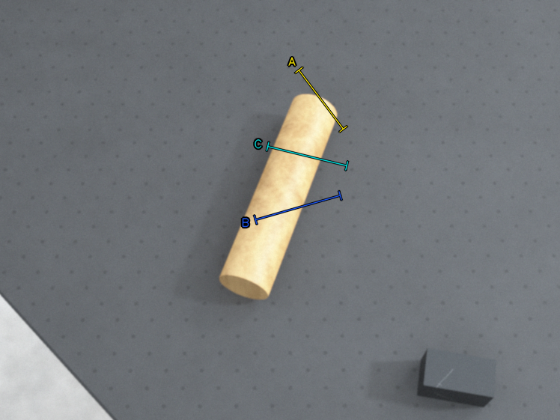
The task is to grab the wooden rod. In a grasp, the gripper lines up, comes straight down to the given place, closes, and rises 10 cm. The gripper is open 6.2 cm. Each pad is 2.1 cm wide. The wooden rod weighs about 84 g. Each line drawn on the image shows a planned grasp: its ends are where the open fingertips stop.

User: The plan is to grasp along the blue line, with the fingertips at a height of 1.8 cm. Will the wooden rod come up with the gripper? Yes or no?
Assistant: No
